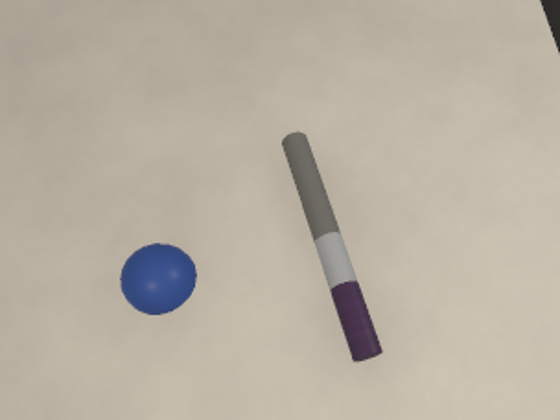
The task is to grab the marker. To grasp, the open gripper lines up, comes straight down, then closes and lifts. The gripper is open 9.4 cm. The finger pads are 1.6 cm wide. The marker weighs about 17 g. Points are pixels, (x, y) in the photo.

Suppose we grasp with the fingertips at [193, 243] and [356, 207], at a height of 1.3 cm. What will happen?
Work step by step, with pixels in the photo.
Way in: clear.
The fingers overlap it by 0.3 cm from their tips.
They only catch its edge, so the first finger pushes it aside.
Answer: A finger catches its edge, and pushes it aside.
